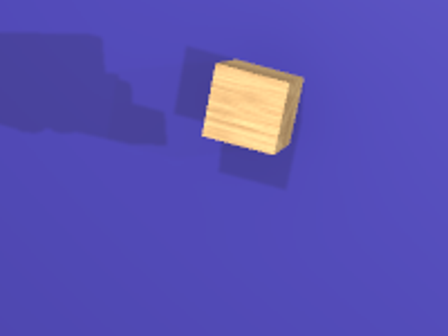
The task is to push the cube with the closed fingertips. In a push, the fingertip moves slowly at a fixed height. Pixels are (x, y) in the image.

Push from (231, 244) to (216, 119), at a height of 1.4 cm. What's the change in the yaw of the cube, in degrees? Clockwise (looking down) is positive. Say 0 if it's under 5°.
23
